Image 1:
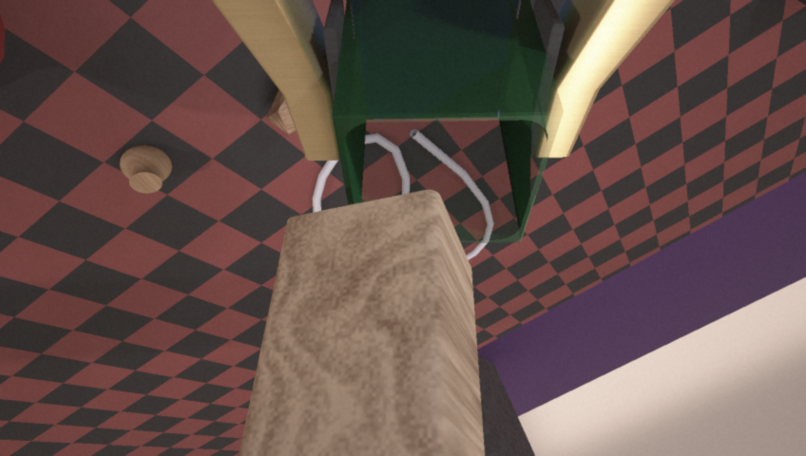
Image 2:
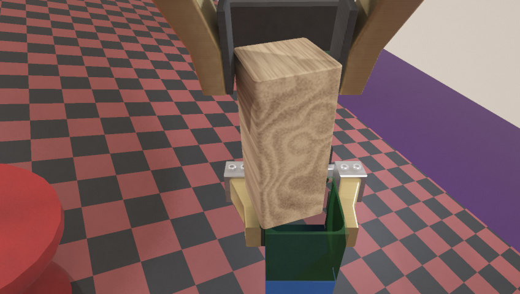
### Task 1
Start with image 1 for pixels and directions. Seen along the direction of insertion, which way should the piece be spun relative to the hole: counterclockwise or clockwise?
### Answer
It should be spun clockwise.
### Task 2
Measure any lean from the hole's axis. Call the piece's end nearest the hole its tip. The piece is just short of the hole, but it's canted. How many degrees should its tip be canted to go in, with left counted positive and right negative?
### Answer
+1.6°
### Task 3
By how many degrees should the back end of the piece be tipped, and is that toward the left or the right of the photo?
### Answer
1.6°, toward the right.
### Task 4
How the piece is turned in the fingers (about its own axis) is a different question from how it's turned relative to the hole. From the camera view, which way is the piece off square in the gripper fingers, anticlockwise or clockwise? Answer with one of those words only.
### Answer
anticlockwise
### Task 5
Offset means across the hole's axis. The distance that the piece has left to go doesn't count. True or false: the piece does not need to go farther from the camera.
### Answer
True
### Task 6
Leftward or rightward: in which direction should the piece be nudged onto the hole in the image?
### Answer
Rightward
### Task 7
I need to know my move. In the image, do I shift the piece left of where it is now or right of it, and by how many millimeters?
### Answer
Right of it, 11 mm
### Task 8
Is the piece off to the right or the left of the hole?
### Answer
It's off to the left.
